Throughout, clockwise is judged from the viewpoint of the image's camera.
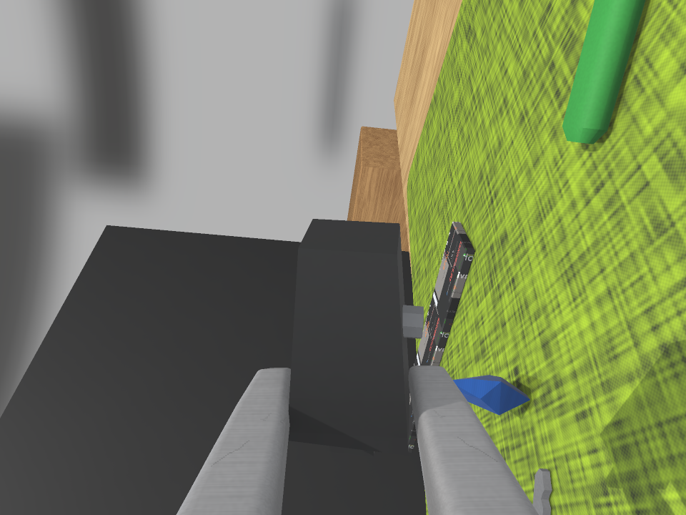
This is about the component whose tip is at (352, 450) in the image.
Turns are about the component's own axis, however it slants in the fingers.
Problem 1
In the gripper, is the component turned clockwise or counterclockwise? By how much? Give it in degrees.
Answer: clockwise, 9°

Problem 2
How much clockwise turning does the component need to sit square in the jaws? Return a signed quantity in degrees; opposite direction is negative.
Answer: -9
